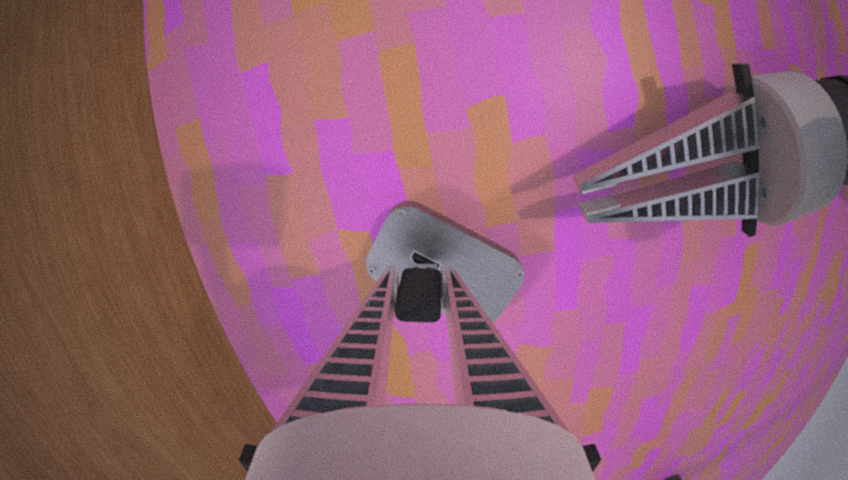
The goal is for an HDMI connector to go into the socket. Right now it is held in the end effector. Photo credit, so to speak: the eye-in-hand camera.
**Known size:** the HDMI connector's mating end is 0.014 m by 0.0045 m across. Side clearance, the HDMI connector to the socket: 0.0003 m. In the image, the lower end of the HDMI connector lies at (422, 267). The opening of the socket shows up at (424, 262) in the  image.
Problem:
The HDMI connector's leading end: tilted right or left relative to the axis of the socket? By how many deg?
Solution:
0°
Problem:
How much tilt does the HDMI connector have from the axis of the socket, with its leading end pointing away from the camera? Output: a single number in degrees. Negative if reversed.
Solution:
-3
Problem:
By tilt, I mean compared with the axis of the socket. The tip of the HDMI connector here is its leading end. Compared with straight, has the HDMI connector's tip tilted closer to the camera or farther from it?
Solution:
Closer to the camera.
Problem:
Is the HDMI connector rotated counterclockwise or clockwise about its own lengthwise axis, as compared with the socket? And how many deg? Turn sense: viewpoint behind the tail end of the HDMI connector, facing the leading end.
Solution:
counterclockwise, 27°
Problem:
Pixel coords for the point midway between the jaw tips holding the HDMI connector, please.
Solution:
(420, 277)
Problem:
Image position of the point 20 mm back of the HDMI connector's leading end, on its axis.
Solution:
(420, 289)
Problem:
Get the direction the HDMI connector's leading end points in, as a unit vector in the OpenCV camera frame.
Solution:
[0.06, -0.40, 0.92]
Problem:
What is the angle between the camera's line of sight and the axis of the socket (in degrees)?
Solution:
25°
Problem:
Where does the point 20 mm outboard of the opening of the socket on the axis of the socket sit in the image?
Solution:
(422, 280)
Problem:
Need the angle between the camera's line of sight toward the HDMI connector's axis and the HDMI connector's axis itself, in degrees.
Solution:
29°
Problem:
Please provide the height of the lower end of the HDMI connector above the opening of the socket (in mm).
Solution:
5.0 mm
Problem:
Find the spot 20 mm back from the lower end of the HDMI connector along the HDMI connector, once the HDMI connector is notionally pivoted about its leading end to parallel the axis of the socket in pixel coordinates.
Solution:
(420, 287)
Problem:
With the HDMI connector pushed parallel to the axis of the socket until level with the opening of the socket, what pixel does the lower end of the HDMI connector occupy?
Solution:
(423, 263)
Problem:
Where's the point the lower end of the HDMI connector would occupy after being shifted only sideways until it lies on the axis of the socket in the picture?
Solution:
(424, 266)
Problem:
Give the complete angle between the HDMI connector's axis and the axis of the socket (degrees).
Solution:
3°
